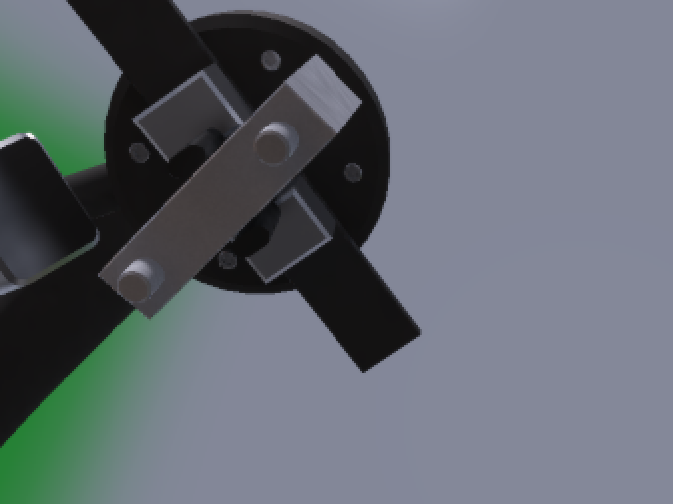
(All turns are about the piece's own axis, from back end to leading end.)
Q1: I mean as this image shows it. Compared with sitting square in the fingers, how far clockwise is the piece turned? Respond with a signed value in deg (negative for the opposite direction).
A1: -10
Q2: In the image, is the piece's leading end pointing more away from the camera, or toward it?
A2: toward
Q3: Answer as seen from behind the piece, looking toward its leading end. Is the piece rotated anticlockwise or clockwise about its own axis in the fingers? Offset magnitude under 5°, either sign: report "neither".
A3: clockwise
